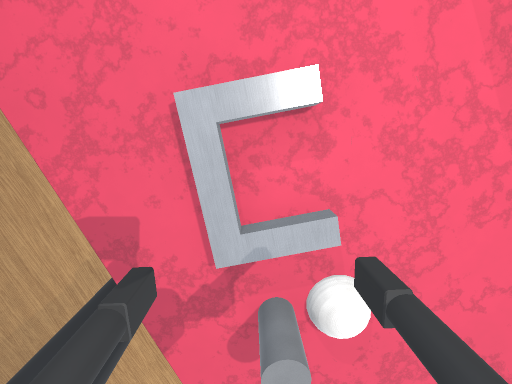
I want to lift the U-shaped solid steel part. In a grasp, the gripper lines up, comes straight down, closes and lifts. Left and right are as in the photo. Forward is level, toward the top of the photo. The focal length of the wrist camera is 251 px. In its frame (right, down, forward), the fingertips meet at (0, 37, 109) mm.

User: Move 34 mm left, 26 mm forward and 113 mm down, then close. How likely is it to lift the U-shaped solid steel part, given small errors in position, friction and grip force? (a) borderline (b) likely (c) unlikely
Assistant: a

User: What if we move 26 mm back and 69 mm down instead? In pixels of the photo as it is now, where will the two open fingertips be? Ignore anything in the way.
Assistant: (193, 261) and (312, 255)
